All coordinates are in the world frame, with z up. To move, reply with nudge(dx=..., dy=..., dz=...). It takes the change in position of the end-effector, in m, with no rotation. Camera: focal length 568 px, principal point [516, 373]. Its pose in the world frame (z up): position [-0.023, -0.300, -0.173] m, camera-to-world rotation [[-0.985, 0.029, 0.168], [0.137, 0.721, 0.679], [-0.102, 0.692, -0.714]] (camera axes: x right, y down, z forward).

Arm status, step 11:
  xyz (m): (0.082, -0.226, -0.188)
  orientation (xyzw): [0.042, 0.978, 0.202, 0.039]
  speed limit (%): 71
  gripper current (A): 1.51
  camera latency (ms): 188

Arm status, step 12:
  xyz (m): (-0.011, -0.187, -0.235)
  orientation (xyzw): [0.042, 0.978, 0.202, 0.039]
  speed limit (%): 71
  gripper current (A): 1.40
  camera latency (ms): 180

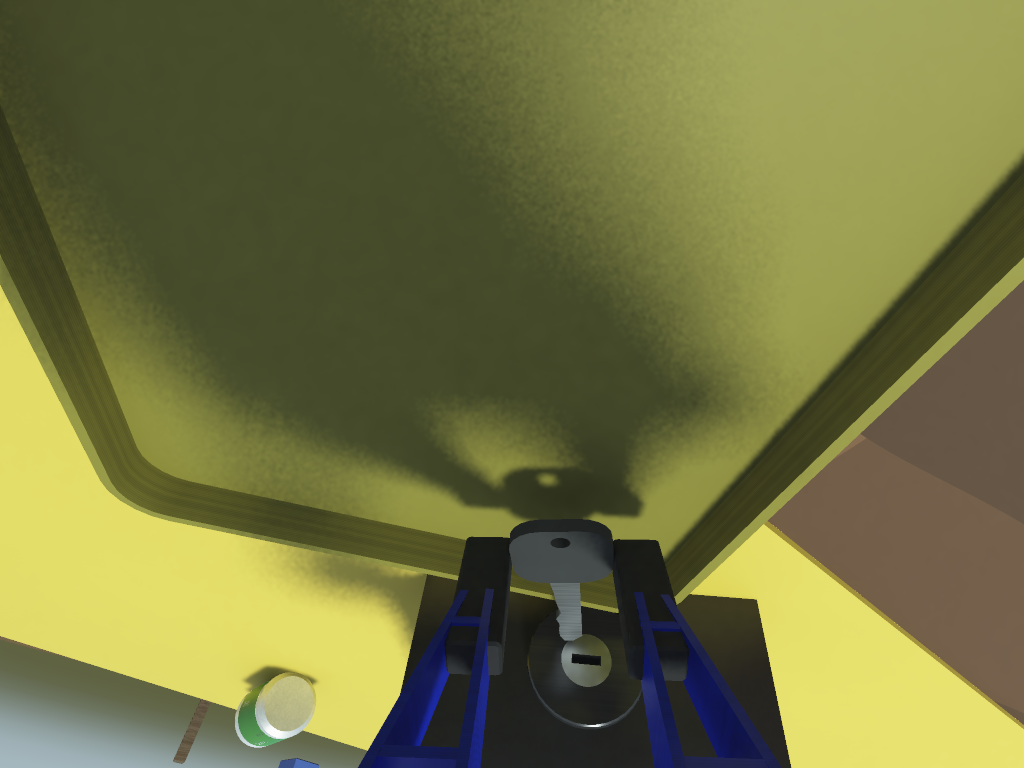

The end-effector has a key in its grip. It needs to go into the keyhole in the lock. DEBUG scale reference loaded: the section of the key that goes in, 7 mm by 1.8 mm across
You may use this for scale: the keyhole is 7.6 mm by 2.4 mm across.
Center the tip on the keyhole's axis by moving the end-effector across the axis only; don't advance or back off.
nudge(dx=-0.005, dy=0.000, dz=0.004)
